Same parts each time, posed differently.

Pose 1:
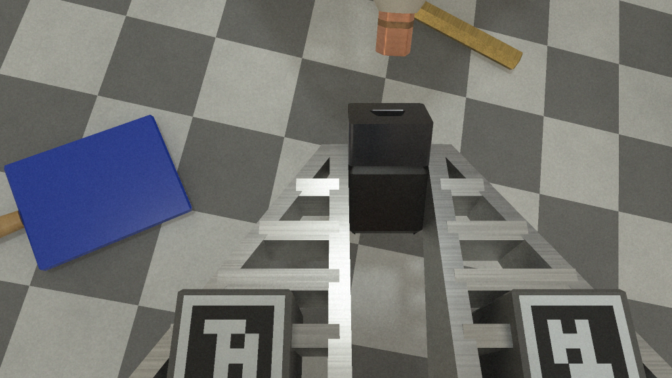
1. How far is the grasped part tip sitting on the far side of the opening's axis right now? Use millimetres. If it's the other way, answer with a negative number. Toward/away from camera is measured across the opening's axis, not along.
+2
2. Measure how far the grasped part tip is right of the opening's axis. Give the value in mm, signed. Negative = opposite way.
0
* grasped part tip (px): [393, 54]
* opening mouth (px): [388, 112]
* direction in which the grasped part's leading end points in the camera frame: [-0.05, 0.88, 0.47]

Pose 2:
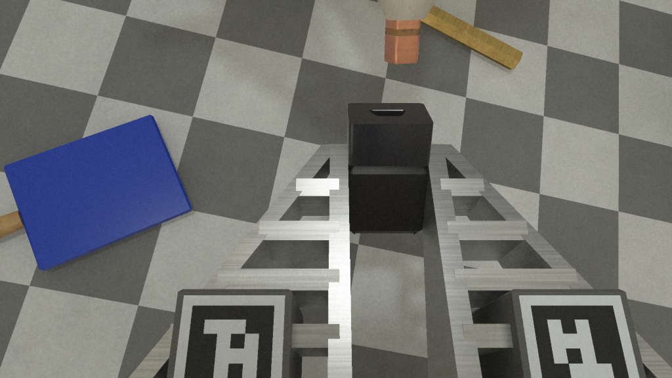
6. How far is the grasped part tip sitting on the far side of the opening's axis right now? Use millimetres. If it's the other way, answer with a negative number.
0
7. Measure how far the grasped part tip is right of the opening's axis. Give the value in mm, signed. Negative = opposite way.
+2
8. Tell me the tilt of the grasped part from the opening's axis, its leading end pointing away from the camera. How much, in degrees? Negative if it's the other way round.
-1
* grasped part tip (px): [403, 61]
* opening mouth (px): [388, 112]
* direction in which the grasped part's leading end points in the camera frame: [0.01, 0.89, 0.45]

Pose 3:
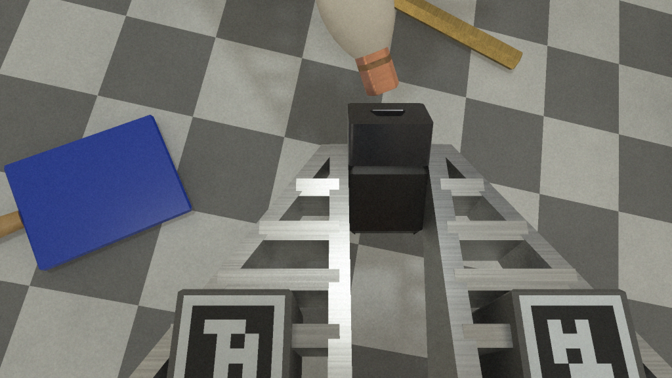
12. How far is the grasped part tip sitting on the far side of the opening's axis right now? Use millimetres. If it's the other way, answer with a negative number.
-1
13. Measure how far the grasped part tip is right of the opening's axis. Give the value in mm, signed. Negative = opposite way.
-1
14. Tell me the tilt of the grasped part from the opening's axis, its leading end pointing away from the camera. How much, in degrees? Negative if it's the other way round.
-4
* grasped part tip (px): [384, 90]
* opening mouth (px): [388, 112]
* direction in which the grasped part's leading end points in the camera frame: [0.34, 0.87, 0.35]

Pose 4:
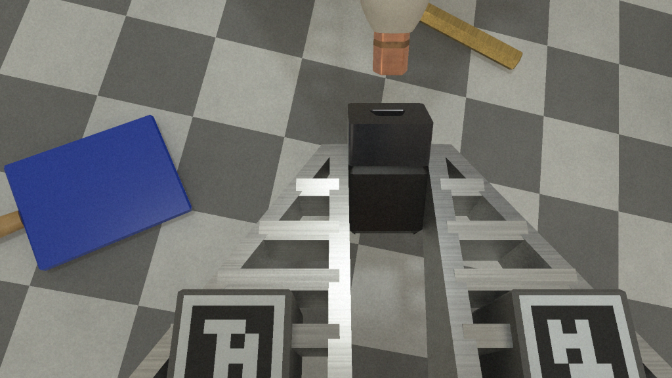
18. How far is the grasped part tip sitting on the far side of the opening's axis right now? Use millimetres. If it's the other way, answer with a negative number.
0
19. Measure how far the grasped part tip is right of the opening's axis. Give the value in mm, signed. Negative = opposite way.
0
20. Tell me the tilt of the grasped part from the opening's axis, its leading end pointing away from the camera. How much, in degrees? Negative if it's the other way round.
0
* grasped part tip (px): [390, 73]
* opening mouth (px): [388, 112]
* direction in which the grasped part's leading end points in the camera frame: [0.00, 0.88, 0.47]

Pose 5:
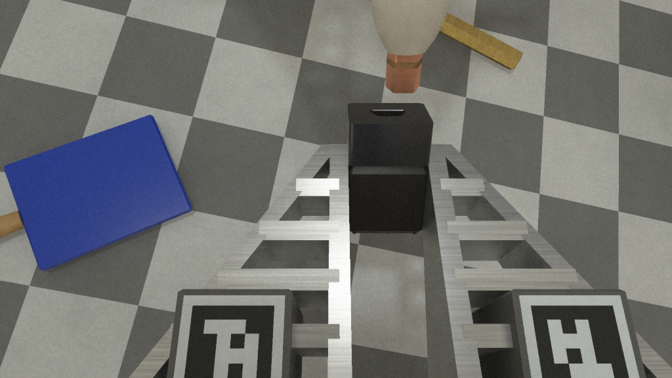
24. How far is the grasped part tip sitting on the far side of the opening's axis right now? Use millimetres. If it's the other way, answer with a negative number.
+1
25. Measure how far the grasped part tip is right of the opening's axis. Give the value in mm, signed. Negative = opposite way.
+2
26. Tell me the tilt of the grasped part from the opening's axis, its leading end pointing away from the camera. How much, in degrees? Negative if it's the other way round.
+9
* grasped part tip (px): [402, 89]
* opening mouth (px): [388, 112]
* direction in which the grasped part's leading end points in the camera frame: [0.01, 0.80, 0.60]

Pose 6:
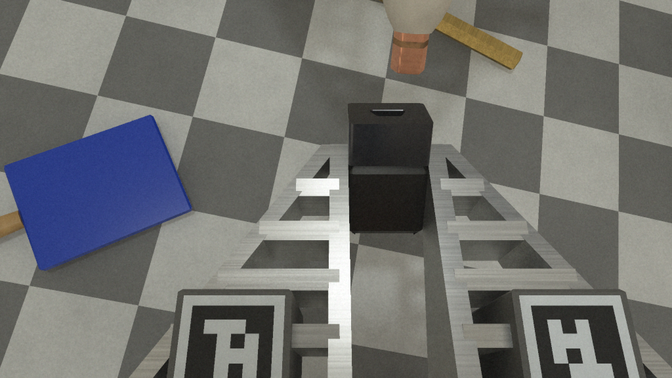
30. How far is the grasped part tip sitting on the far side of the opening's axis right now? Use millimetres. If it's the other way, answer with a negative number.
+3
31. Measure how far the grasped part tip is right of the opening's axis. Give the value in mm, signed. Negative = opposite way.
+3
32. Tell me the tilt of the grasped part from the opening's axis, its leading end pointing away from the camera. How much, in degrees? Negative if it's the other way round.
+3
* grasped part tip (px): [407, 71]
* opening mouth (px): [388, 112]
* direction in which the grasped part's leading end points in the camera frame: [-0.04, 0.85, 0.52]

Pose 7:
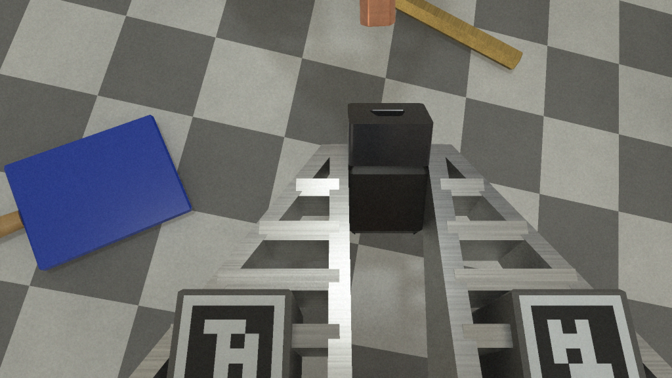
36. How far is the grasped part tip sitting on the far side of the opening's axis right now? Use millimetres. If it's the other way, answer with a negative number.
+3
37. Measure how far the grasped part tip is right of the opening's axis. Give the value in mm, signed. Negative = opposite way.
-3
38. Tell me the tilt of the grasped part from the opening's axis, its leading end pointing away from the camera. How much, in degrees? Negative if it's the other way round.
0
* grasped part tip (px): [378, 25]
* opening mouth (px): [388, 112]
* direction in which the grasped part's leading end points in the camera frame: [0.05, 0.88, 0.47]

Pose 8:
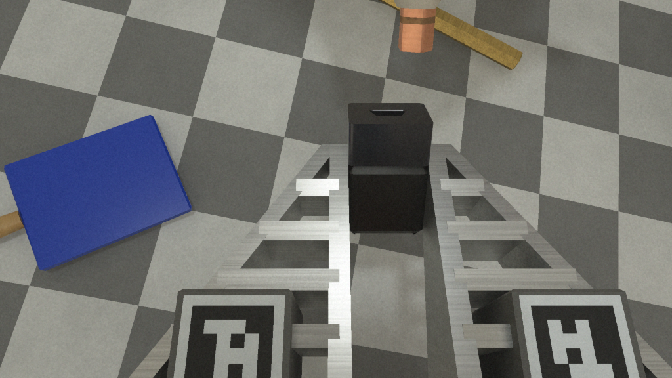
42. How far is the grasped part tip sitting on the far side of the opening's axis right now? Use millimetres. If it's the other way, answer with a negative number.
+2
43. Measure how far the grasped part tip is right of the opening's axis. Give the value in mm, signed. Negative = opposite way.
+4
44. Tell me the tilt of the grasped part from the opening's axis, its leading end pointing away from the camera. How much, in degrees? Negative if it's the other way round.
-1
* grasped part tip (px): [413, 50]
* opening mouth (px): [388, 112]
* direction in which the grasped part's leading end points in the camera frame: [0.00, 0.89, 0.45]
